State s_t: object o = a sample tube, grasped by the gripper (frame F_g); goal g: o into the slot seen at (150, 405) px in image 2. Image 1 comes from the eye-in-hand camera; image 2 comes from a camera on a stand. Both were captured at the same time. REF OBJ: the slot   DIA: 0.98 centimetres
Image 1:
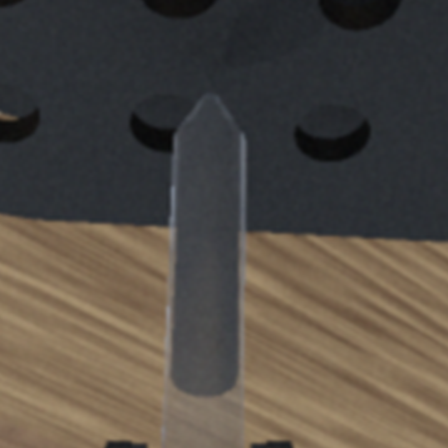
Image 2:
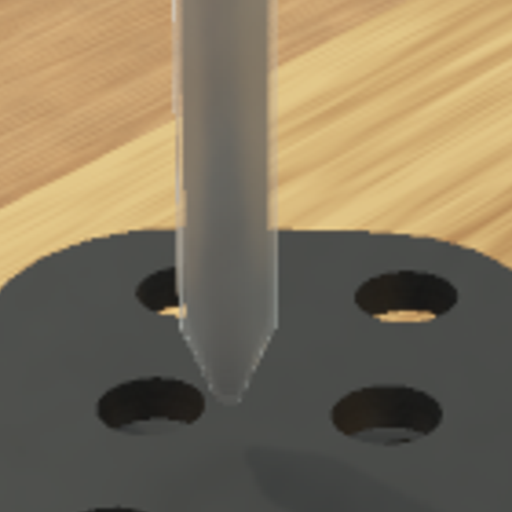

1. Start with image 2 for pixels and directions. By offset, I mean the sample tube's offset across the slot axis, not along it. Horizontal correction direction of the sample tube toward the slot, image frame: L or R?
L

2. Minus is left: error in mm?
6.9 mm

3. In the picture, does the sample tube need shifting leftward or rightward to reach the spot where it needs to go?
It needs shifting leftward.

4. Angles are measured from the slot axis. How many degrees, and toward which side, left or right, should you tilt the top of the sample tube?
2 degrees, left

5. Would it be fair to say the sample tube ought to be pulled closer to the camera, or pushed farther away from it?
pushed
